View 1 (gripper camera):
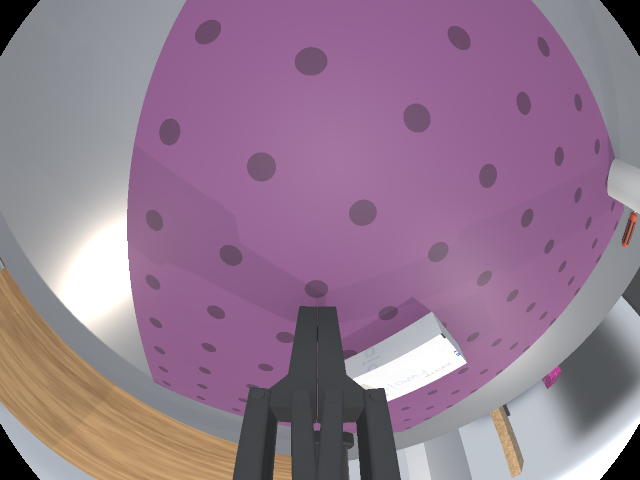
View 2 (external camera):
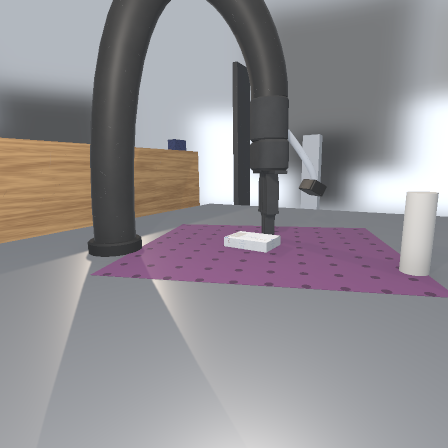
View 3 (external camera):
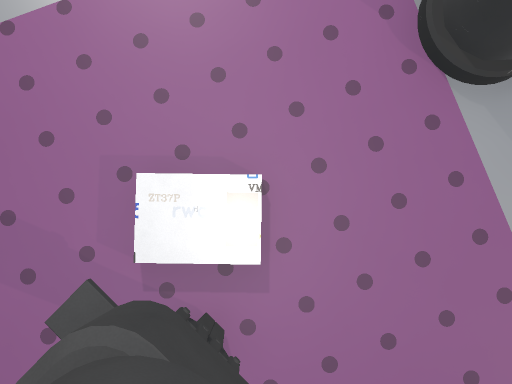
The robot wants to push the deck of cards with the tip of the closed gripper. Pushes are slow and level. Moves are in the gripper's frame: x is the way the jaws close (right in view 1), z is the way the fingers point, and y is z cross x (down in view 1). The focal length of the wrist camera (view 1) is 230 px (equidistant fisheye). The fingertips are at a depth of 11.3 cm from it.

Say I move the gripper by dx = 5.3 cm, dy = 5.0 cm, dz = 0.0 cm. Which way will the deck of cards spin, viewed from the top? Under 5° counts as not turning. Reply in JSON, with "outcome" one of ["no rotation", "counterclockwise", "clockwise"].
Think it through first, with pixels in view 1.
The push goes from (317, 320) to (394, 363).
In view 1, it goes mostly right.
The center of mass is at (398, 369). Projected to the push's height, it's at (397, 365).
The push's line passes through the center of mass.
Pushing right, through the center of mass, slides it with almost no turn.
Answer: {"outcome": "no rotation"}
